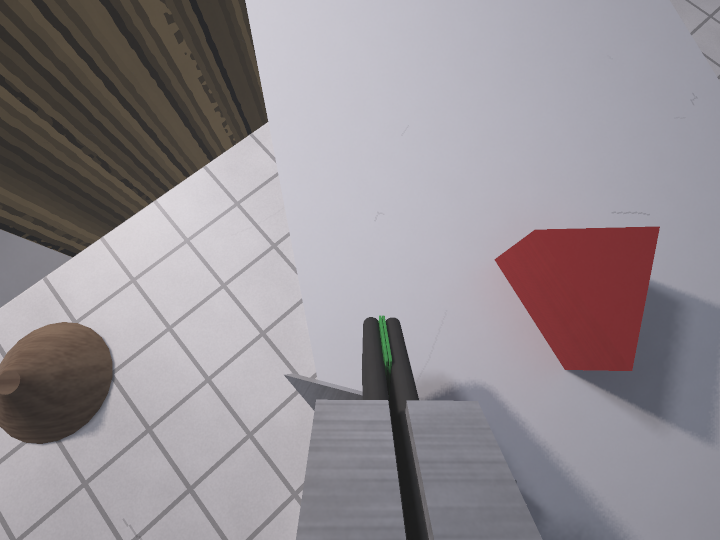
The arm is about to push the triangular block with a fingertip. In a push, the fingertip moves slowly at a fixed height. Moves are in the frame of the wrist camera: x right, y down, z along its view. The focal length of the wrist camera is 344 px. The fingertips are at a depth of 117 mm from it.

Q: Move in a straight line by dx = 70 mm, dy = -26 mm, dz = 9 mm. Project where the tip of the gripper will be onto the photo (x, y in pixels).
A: [571, 270]

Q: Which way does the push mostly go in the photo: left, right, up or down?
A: right

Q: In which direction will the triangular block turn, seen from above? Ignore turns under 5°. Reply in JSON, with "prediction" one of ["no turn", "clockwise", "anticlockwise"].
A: {"prediction": "clockwise"}
